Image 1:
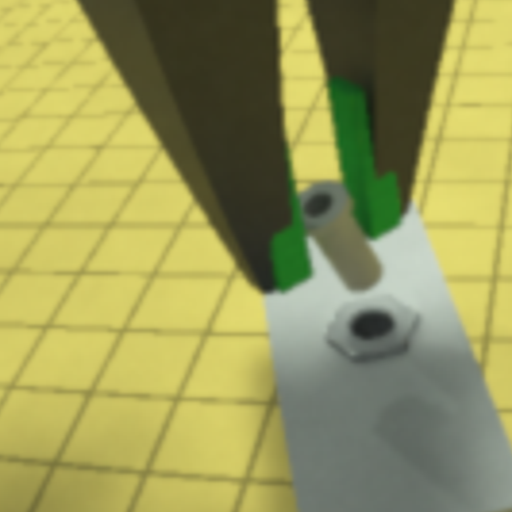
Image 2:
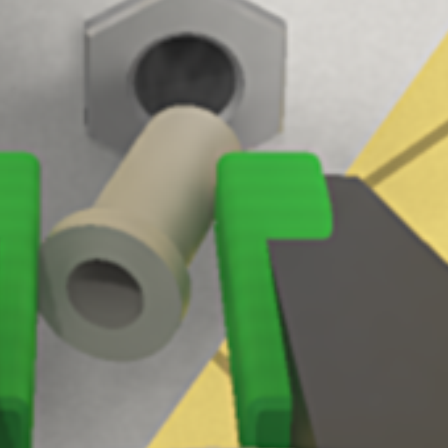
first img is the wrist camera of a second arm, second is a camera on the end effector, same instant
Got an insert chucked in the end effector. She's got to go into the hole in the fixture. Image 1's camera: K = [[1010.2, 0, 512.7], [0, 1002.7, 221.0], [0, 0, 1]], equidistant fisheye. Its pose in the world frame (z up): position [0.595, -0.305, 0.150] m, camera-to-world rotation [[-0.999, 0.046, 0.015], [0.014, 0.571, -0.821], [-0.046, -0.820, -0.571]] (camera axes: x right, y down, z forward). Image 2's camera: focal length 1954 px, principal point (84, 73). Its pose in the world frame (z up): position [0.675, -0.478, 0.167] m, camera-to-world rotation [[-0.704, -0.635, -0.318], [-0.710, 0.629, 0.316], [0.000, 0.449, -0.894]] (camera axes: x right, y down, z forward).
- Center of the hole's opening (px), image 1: (371, 322)
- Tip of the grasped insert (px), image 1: (363, 274)
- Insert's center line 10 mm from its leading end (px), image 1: (339, 238)
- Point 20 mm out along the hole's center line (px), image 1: (355, 229)
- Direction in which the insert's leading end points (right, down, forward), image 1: [0.27, 0.62, 0.74]
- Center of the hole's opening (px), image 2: (185, 85)
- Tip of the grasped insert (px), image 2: (192, 153)
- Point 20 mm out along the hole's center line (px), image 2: (199, 225)
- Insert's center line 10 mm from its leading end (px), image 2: (147, 224)
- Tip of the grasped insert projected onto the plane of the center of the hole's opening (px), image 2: (185, 84)
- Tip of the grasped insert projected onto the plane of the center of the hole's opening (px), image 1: (371, 322)

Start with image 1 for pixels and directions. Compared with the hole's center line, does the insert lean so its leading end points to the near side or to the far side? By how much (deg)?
12° to the far side

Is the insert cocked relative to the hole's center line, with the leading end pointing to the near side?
No

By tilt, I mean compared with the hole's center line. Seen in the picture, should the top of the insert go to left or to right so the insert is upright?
right

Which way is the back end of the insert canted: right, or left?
It's canted left.
